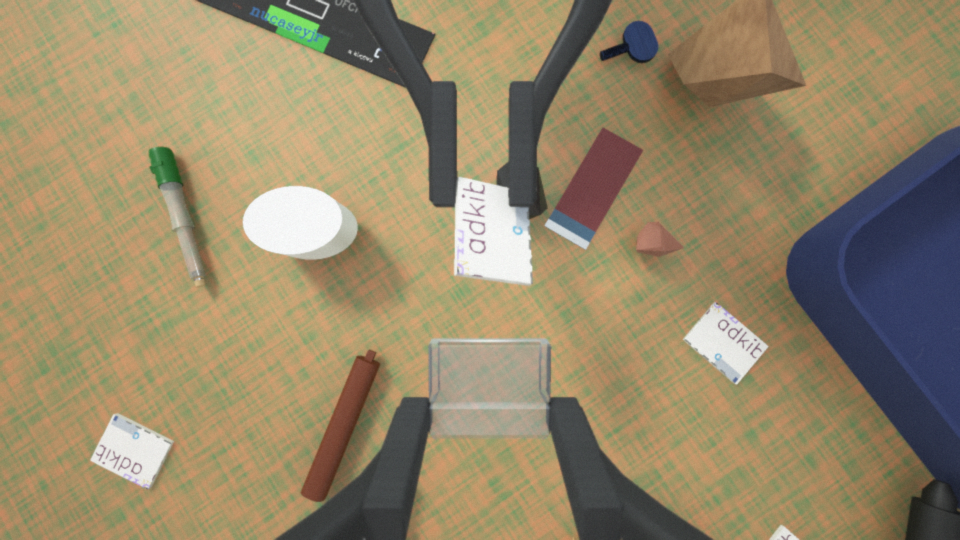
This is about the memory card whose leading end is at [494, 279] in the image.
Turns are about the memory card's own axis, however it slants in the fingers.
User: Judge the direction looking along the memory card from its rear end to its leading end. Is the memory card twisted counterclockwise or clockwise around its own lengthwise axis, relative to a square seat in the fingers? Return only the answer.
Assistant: counterclockwise
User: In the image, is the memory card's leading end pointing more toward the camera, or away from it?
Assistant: toward
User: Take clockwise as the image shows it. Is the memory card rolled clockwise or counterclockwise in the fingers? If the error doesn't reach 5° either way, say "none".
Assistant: clockwise
